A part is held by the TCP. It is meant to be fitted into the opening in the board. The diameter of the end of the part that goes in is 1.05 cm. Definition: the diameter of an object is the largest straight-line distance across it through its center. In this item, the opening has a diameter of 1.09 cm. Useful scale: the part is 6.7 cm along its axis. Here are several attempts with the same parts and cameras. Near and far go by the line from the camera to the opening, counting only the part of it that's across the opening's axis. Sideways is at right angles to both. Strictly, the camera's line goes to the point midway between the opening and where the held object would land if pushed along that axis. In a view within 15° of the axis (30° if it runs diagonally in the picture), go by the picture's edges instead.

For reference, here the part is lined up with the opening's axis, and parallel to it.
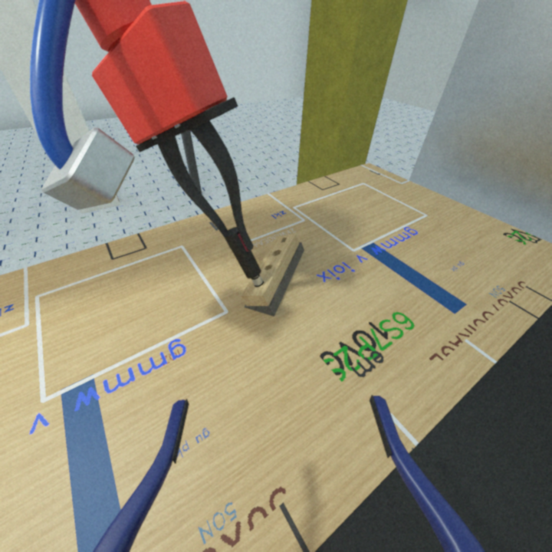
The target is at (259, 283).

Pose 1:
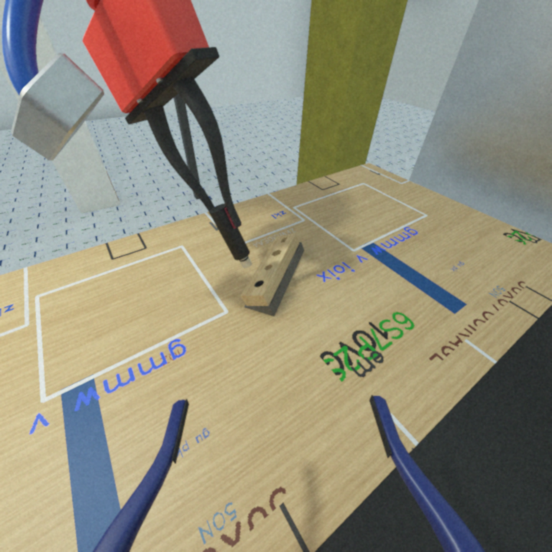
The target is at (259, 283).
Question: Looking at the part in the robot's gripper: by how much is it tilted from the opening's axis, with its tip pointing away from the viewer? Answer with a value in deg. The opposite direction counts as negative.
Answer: 0
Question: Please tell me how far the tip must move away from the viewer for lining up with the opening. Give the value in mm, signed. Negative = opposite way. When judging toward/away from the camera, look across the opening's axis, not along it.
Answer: 1.4
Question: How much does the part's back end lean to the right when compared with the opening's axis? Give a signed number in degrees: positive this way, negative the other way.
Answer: 0
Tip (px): (247, 265)

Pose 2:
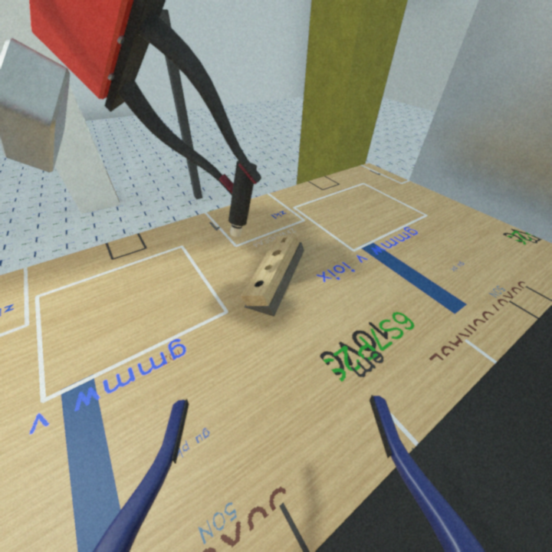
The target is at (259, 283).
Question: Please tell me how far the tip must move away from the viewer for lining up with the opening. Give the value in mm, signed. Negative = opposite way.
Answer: -0.8
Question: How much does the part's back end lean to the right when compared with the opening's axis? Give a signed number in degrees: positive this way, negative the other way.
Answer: 33
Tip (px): (235, 234)

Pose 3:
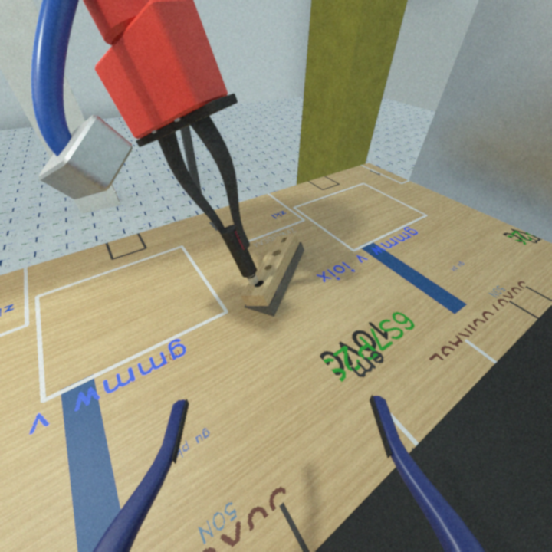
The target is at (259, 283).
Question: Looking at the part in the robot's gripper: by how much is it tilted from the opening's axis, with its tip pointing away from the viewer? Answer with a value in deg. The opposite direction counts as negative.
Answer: -1
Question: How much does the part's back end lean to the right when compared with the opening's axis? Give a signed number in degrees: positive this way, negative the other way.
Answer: 2
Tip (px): (254, 282)

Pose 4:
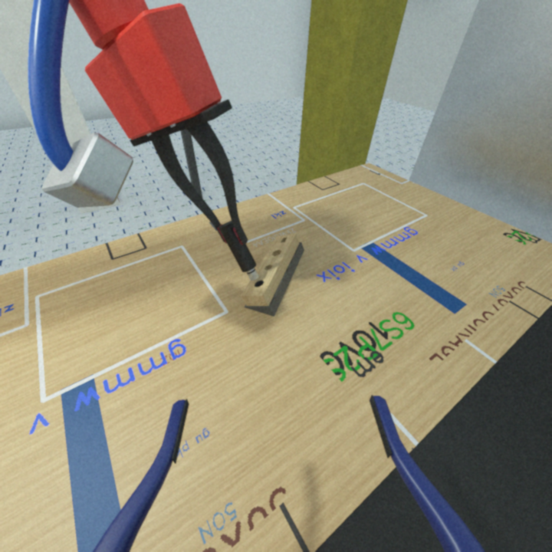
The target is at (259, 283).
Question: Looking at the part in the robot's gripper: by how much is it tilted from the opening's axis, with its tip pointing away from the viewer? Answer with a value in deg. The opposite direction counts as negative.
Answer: -11
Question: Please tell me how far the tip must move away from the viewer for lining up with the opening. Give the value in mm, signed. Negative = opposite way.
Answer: -5.3
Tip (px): (254, 278)

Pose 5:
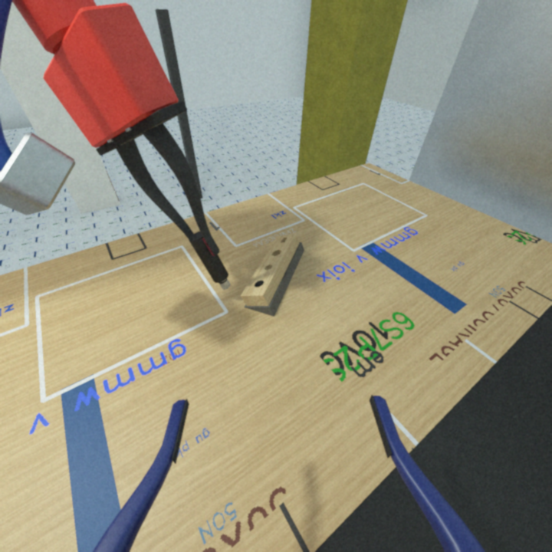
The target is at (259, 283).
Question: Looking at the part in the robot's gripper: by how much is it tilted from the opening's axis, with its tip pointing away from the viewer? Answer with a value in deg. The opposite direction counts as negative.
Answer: 3
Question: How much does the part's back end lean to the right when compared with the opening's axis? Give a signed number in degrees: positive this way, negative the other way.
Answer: 2
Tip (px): (226, 286)

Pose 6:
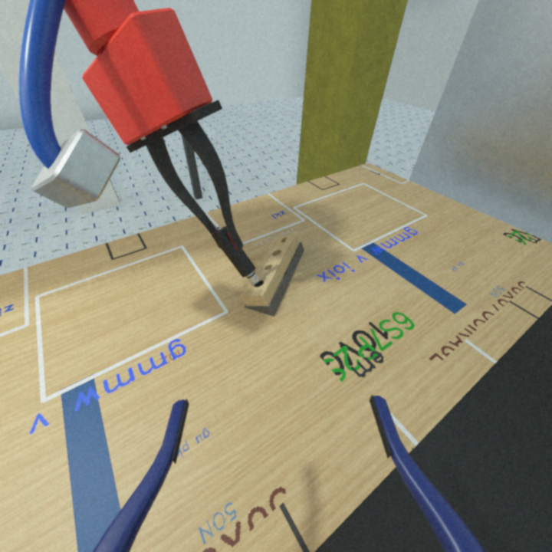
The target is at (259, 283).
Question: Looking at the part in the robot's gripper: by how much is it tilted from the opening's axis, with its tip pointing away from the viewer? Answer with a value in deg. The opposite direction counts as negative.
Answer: -12
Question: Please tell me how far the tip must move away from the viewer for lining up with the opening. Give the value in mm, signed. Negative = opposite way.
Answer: 1.6
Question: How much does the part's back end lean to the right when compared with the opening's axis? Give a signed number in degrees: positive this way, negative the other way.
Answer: -8
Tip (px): (255, 281)

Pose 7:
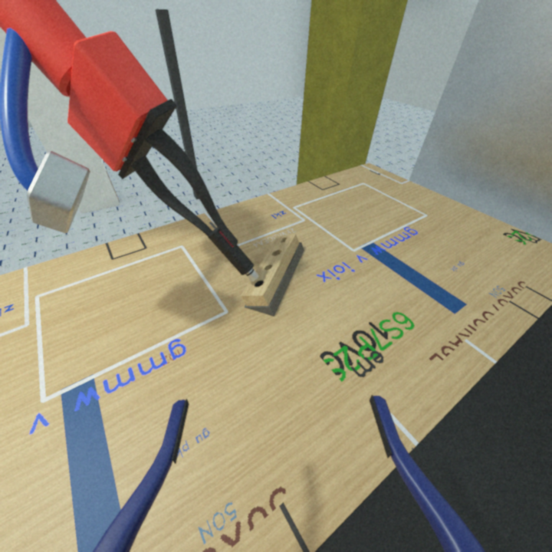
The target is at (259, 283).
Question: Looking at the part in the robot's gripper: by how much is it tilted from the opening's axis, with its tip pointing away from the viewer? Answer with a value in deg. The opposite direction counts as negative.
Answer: -10
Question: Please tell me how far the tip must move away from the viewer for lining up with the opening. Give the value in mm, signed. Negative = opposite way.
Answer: -1.1
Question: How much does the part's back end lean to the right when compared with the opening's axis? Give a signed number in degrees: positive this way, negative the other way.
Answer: -12
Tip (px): (255, 278)
